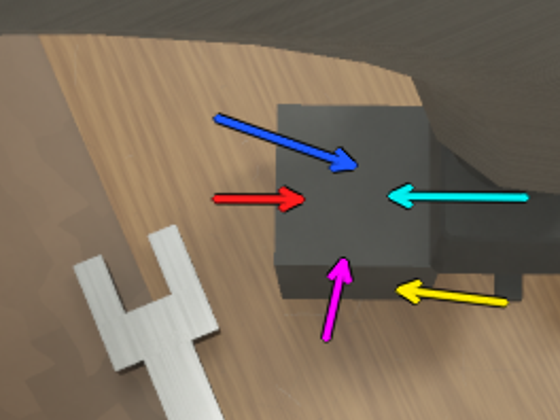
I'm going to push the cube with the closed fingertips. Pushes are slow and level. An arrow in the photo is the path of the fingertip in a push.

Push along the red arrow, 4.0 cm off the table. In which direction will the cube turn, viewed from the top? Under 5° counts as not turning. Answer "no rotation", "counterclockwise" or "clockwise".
no rotation
